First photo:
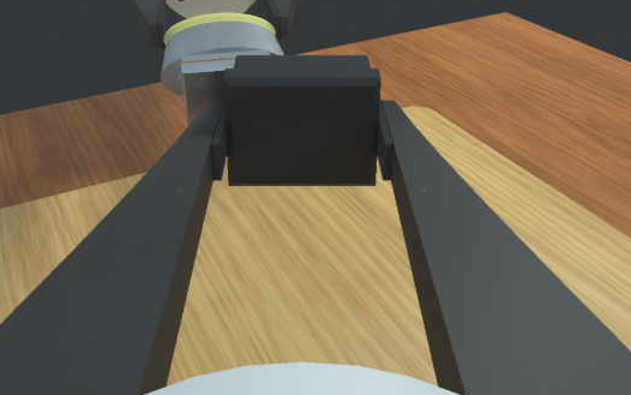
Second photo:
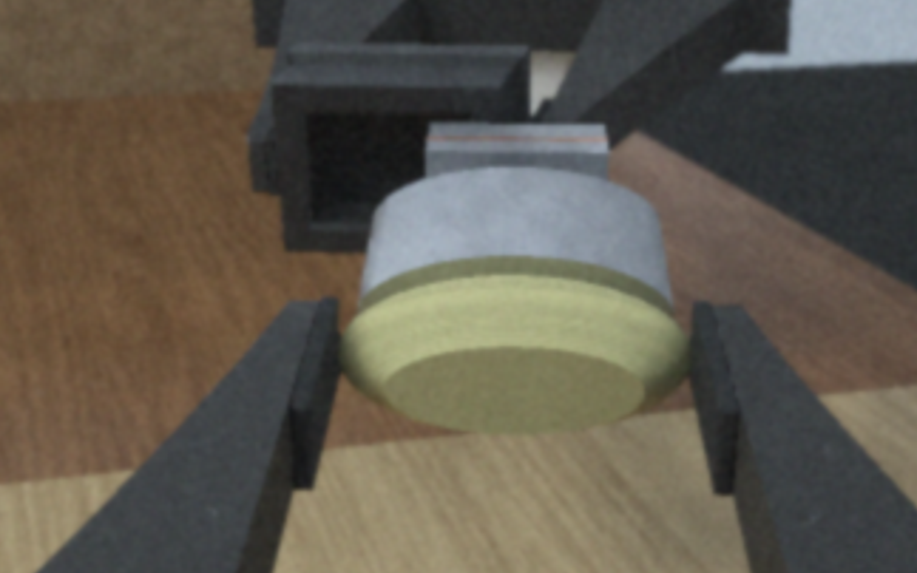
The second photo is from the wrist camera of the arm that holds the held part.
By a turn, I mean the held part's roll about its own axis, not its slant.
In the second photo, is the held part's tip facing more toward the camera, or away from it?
away

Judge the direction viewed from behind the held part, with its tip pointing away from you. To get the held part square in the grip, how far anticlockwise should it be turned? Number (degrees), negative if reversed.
0
